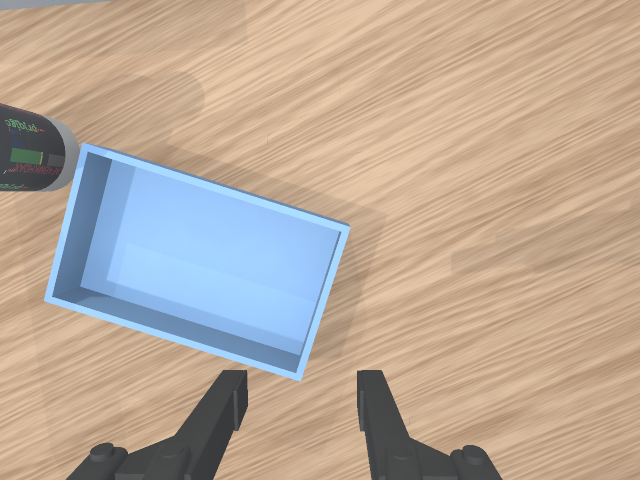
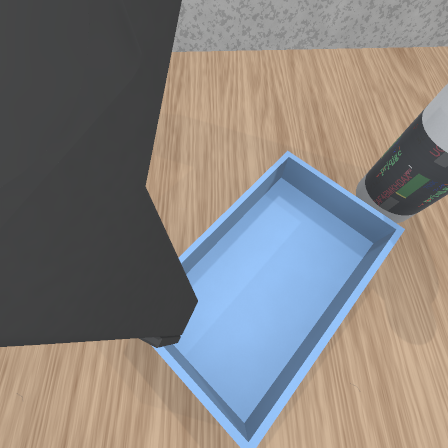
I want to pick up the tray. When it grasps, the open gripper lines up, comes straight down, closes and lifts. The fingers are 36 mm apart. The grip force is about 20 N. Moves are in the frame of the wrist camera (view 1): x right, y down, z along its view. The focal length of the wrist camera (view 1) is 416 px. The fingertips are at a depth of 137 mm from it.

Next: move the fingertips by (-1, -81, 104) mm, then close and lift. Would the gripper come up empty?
Yes

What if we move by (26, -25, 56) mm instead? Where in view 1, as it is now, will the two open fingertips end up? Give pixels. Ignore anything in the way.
(325, 291) and (403, 291)

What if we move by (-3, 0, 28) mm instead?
(253, 363) and (344, 363)
